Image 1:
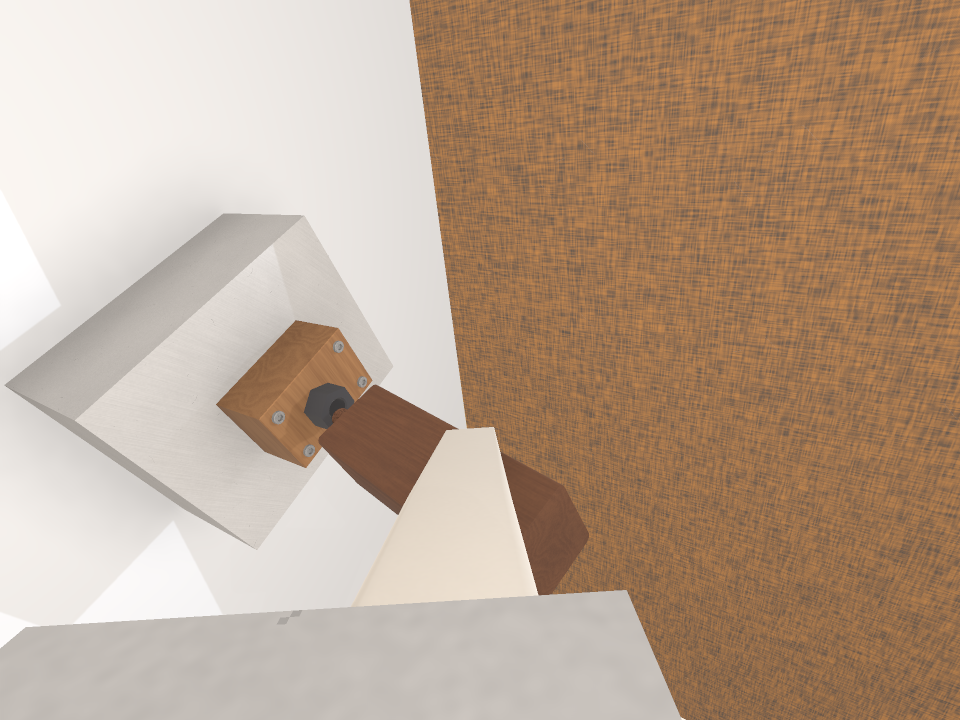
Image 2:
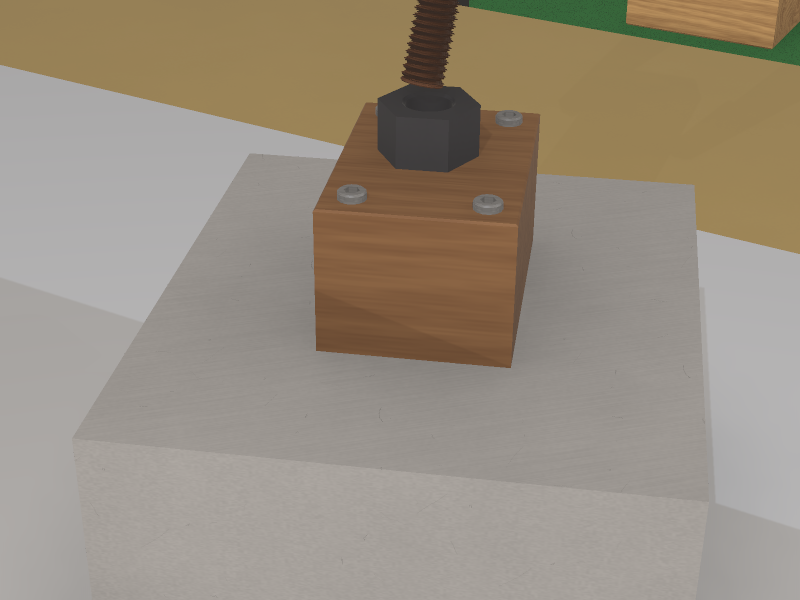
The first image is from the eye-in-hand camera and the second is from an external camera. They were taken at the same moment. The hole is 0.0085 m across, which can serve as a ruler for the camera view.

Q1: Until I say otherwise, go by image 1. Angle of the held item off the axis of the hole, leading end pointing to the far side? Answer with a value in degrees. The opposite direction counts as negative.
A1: 14
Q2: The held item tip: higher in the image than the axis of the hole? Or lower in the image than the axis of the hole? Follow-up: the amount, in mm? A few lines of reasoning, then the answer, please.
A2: Leading end at [340, 417], hole at [338, 408]
Gap along the axis ≈ 2.3 mm
Pushed straight in, it lands at [336, 416]
Its miss has a component of 7.3 px toward the bottom of the picture
Scale that way ≈ 2.52 px/mm
Offset = 7.3 / 2.52 = 2.9 mm
Answer: Lower, 2.9 mm
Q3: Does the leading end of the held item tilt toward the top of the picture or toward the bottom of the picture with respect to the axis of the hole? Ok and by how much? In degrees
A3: Up, 9°
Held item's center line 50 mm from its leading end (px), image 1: [411, 463]
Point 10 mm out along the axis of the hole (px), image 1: [356, 414]
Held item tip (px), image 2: [421, 83]
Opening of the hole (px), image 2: [428, 101]
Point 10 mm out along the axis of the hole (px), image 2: [429, 46]
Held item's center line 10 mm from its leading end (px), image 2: [433, 27]
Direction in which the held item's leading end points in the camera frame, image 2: [-0.20, 0.94, 0.28]
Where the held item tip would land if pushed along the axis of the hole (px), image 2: [421, 95]
